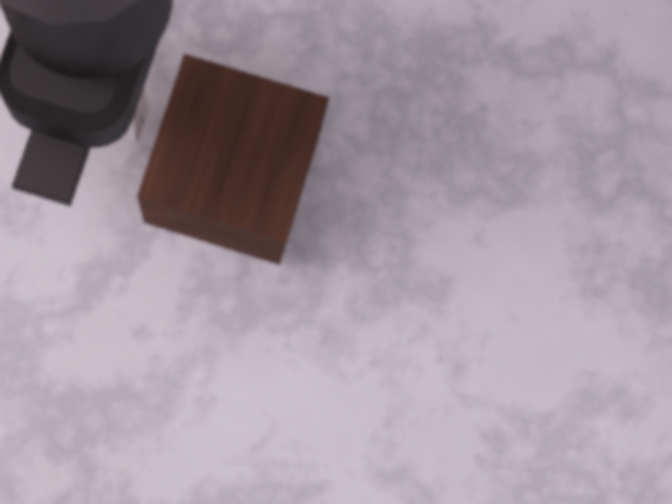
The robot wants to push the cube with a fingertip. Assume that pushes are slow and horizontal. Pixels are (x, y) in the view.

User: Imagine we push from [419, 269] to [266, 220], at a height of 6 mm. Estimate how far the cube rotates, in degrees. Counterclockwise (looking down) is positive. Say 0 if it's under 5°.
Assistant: -11
